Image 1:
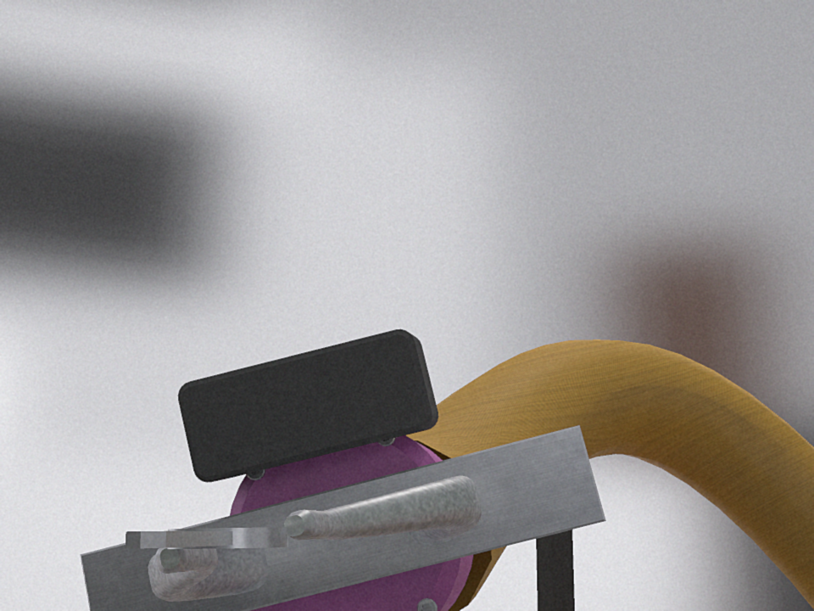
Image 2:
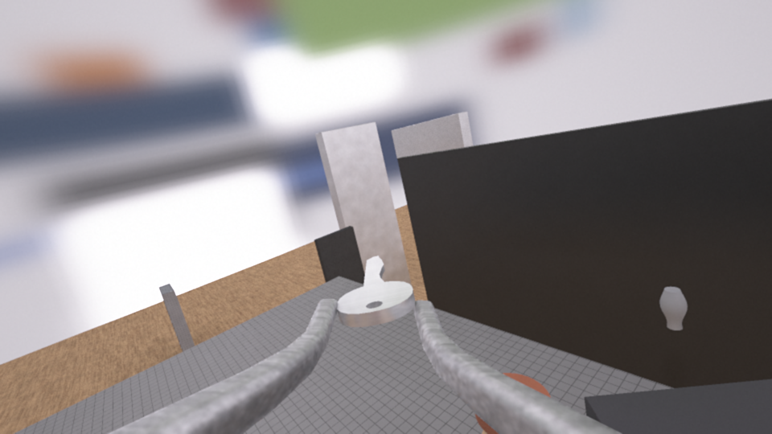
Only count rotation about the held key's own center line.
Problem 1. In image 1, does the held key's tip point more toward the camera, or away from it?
Toward
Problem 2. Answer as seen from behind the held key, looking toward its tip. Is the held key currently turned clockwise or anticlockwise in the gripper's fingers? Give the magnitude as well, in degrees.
13.1° anticlockwise
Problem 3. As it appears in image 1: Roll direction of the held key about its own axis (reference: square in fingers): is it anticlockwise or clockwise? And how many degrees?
13.1° clockwise
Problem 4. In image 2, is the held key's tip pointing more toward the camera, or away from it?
Away
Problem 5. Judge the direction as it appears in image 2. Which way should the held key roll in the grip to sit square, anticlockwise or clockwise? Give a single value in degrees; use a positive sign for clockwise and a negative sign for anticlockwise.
13.1
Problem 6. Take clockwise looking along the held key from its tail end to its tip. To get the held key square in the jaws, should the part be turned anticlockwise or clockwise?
Clockwise
